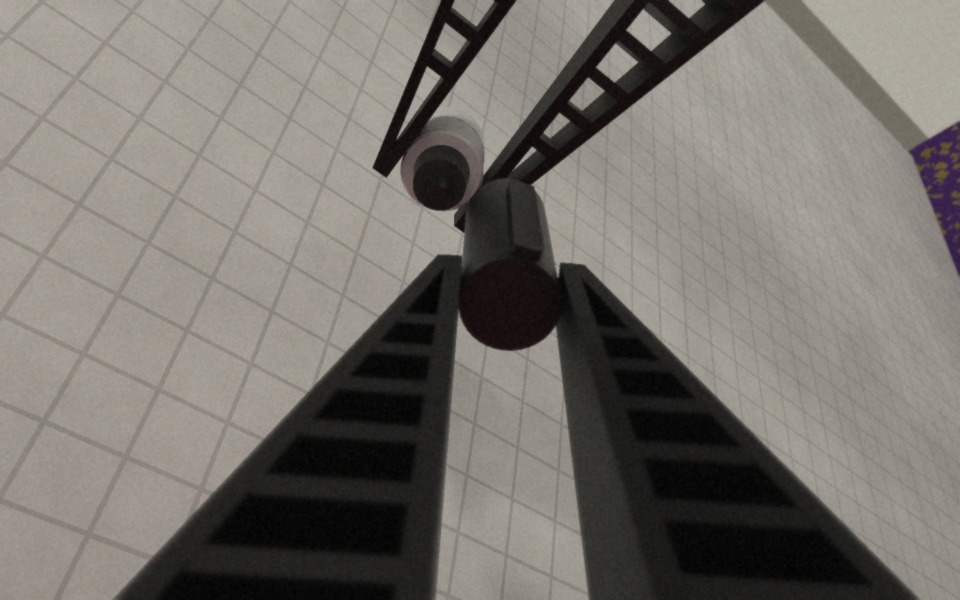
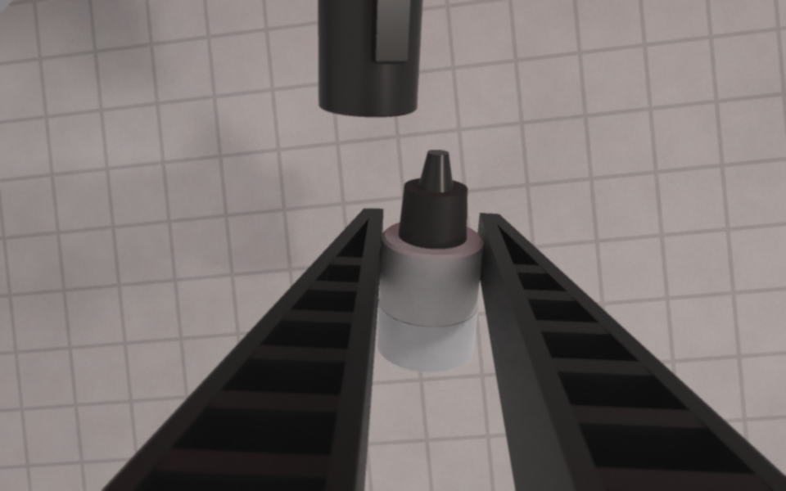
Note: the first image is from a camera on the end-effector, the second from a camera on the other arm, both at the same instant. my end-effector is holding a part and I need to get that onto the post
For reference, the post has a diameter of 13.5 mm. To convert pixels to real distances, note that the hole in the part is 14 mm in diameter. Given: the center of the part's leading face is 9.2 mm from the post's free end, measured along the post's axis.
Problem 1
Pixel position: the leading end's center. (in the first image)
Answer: (505,216)
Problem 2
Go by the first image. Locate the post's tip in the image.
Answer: (437,194)
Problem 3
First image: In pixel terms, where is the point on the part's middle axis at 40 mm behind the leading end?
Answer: (509,299)
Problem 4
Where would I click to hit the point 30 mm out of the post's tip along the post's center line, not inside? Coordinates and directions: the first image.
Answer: (427,245)
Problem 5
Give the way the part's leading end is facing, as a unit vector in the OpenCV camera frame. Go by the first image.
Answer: [0.01, -0.44, 0.90]
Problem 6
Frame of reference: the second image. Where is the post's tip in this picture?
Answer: (438,152)
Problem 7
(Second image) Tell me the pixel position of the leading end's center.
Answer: (367,107)
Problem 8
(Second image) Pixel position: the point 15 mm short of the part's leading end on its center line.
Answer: (370,14)
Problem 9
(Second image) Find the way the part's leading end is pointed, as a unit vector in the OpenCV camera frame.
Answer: [-0.04, 0.92, 0.39]
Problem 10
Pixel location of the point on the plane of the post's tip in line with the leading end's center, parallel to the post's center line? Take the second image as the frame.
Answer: (366,160)
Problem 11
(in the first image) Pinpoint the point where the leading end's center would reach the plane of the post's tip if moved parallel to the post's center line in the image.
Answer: (504,202)
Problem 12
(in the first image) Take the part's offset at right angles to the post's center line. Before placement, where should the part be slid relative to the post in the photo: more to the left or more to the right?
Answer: It should be slid more to the left.
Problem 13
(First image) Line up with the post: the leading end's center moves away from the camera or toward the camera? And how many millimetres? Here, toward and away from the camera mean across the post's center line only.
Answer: Toward, 1 mm
